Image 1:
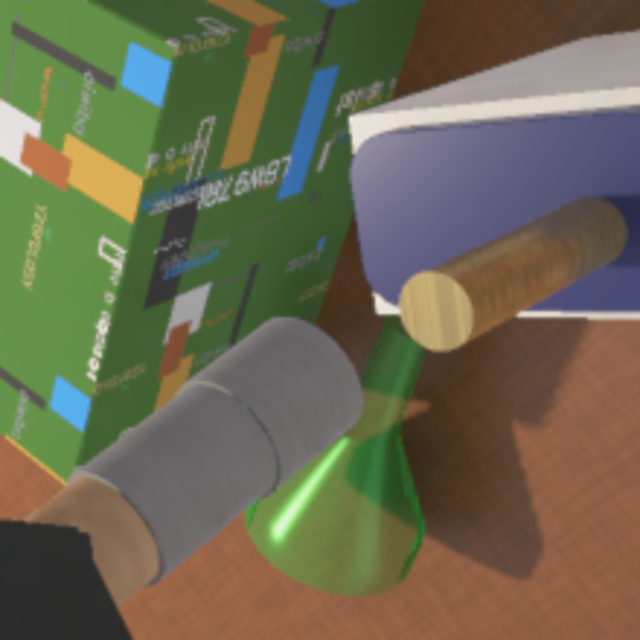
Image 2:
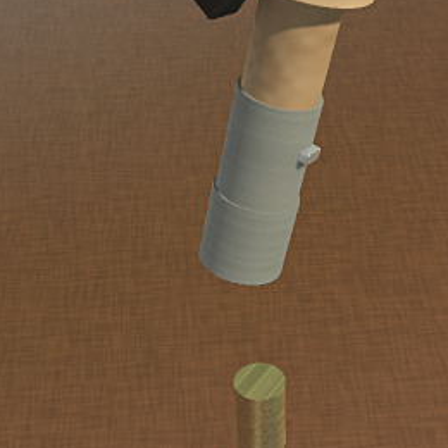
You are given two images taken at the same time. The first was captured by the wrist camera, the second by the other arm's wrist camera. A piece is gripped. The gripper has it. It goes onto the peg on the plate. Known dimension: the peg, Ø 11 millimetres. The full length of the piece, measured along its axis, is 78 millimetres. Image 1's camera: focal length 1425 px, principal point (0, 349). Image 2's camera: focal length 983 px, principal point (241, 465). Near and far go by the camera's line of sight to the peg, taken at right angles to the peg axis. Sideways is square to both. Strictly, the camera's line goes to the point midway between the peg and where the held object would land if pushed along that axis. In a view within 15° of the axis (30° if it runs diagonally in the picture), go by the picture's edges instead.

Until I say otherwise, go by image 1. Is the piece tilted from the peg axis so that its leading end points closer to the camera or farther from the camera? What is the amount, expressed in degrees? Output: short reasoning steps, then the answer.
If it were straight, the piece would be seen about 41° from end-on
It's seen about 53° from end-on
Its tail end leans 53 - 41 = 12° farther from the camera, so its leading end points closer to the camera
Final answer: Closer, 12 degrees
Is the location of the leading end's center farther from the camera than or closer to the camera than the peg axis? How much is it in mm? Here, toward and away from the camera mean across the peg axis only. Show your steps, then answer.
Image 1: leading end at (309, 373), peg at (435, 311)
Image 2: leading end at (240, 262), peg at (259, 381)
Let g be the gap along the axis, d the offset away from image 1's camera, and s the offset downward in image 1
s ≈ -0.3 mm
In image 1 it looks 15.8 mm out along the axis: 0.58 g + 0.82 d = 15.8
In image 2 it looks 22.1 mm out along the axis: 0.69 g - 0.1 d + 0.71 s = 22.1
Solving: g = 31.9 mm, d = -3.3 mm
Final answer: Closer, 3.3 mm
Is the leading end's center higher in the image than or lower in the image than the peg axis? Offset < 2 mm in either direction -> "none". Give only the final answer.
none
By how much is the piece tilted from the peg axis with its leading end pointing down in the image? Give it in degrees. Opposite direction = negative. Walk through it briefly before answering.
Leading end at (309, 373)
30 mm back along its center line: (131, 515)
If it were straight, that would be at (138, 461)
The difference has a component of 45.5 px down in the image
At about 9.56 px/mm, that's 45.5 / 9.56 = 4.8 mm
Its tail end leans asin(4.8 / 30) = 9° that way, so its leading end points up in the image
Final answer: -9
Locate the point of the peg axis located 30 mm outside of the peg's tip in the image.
(301, 380)
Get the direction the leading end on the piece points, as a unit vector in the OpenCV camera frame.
[0.73, -0.50, 0.46]
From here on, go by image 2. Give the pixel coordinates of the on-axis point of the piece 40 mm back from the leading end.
(290, 47)
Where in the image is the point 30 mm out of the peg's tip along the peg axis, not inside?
(257, 269)
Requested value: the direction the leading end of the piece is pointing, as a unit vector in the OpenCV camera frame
[-0.20, 0.71, 0.67]
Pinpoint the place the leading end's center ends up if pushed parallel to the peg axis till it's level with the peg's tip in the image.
(244, 381)
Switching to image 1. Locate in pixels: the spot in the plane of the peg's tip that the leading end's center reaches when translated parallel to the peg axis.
(452, 299)
